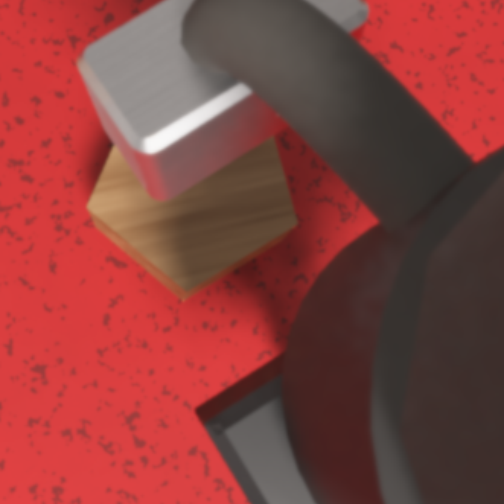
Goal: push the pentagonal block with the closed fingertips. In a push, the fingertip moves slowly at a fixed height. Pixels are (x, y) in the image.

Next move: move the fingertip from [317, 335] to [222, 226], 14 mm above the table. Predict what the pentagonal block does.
It slides along with almost no turn.
